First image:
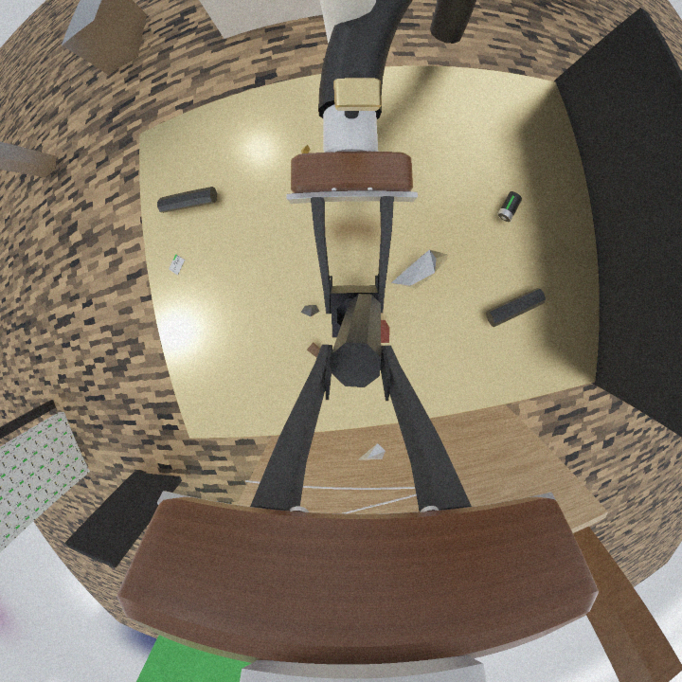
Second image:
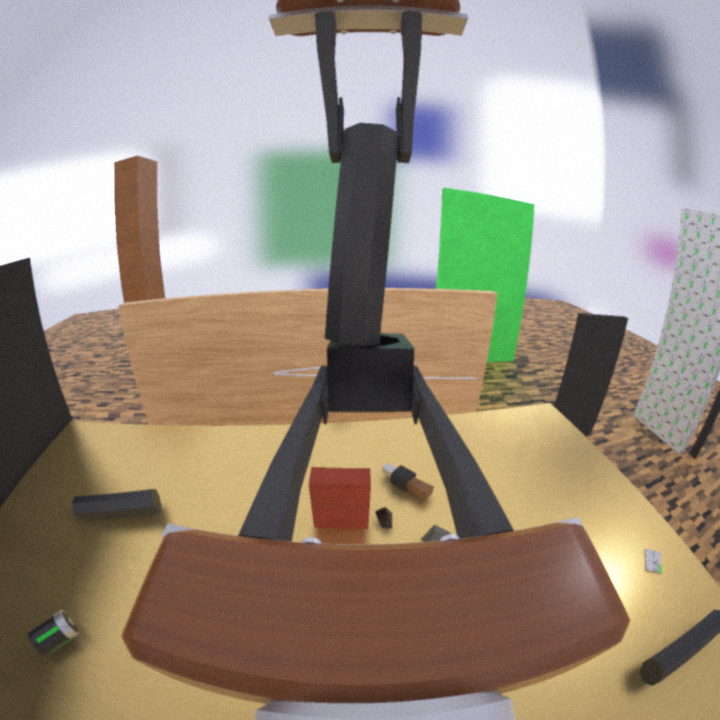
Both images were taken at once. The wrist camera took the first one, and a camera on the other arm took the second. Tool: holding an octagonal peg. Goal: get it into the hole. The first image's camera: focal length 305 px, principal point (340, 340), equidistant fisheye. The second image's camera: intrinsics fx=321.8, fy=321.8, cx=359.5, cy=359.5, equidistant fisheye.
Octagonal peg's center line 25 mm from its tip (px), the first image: (363, 317)
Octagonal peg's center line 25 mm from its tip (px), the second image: (356, 291)
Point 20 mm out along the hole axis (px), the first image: (355, 322)
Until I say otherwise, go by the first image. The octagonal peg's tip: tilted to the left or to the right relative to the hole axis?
Right
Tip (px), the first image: (364, 309)
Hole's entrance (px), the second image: (369, 339)
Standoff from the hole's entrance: 1.5 mm
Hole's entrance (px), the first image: (354, 315)
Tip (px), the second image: (352, 339)
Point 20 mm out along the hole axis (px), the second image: (369, 303)
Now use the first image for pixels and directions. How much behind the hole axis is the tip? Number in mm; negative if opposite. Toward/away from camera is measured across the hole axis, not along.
-5.5
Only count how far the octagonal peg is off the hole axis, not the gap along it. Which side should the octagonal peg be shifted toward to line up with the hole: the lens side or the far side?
the far side
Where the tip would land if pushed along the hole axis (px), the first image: (364, 308)
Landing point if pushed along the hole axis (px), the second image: (352, 342)
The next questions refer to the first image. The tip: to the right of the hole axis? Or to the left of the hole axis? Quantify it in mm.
9.7 mm right
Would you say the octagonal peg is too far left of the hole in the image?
No
